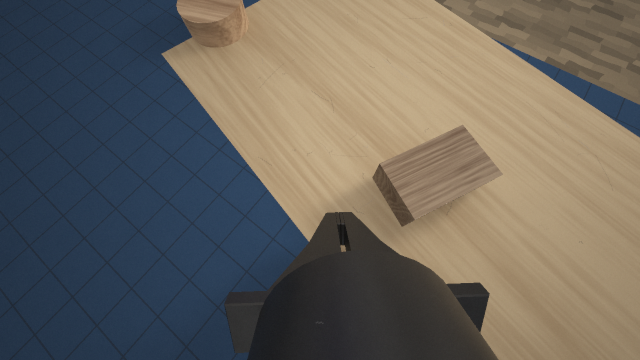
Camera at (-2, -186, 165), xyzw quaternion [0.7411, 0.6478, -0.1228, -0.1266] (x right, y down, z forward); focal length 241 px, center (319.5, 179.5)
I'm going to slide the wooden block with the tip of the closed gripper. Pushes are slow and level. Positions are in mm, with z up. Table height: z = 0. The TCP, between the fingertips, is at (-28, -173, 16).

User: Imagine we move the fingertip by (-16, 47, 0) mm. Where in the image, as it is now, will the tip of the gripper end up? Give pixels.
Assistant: (407, 187)

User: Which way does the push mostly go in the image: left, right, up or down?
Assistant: right

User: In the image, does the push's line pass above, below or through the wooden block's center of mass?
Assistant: Through it

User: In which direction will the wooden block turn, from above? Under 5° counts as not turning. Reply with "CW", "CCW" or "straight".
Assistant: straight
